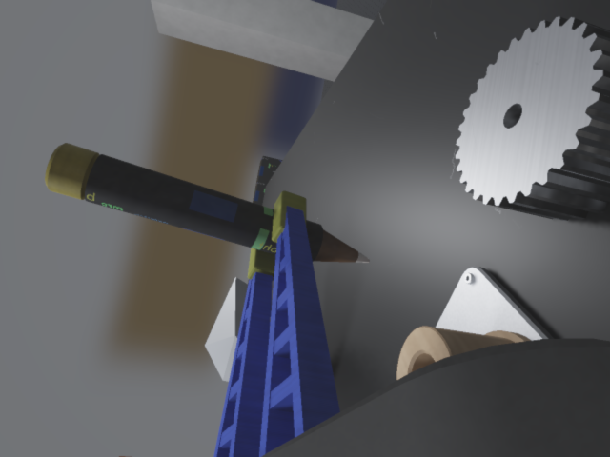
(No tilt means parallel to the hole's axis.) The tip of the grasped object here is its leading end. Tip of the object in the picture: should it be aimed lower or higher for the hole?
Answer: higher

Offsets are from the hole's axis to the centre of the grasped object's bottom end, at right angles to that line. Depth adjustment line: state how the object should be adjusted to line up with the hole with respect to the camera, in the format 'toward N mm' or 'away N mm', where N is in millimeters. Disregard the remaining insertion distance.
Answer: toward 19.3 mm

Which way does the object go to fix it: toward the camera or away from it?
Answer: Toward the camera, 19.3 mm.

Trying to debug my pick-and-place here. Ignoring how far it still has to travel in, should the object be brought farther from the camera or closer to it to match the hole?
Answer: Closer

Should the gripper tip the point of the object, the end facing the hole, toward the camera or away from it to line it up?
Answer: Toward the camera

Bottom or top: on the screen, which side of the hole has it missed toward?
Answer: top
